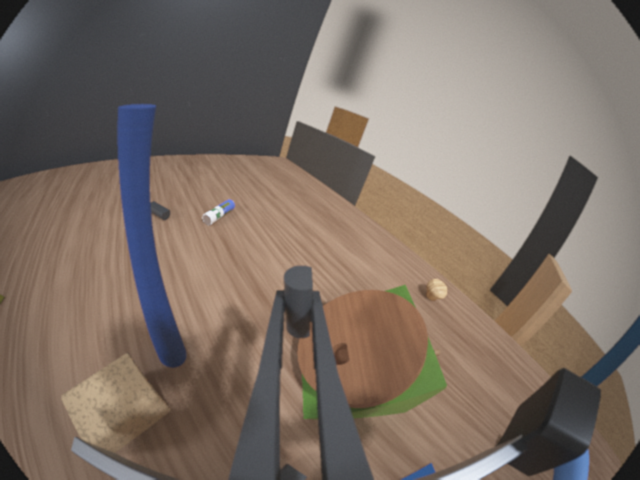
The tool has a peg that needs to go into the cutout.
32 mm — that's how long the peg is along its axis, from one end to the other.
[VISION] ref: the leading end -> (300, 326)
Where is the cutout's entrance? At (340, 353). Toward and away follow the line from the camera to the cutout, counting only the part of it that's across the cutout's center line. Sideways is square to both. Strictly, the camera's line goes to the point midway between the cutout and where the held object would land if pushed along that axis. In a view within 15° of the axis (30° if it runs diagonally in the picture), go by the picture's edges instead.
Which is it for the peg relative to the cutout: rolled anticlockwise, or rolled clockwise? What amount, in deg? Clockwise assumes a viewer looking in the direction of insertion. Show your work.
Across its leading end, its midline runs from (289, 326) to (312, 326)
Matched to the cutout, that would run from (289, 326) to (312, 326)
So it's rolled about 0°
=> 0°
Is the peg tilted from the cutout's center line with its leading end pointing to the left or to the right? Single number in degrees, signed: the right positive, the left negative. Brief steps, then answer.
Leading end at (300, 326)
30 mm back along its center line: (301, 281)
If it were straight, that would be at (274, 285)
The difference has a component of 26.1 px to the right
At about 2.53 px/mm, that's 26.1 / 2.53 = 10.3 mm
Its rear end leans asin(10.3 / 30) = 20° that way, so its leading end points to the left
=> -20
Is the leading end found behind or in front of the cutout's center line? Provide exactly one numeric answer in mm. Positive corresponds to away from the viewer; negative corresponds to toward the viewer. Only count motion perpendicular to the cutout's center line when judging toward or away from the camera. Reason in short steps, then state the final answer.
Leading end at (300, 326), cutout at (340, 353)
Gap along the axis ≈ 50.4 mm
Pushed straight in, it lands at (329, 366)
Its miss has a component of 5.4 px toward the viewer
Scale that way ≈ 1.32 px/mm
Offset = 5.4 / 1.32 = 4.1 mm
=> -4.1
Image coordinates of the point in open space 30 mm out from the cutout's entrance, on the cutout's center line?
(327, 331)
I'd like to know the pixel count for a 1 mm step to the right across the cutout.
1.5
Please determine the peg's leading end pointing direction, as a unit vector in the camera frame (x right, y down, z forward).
[-0.07, 0.84, 0.54]
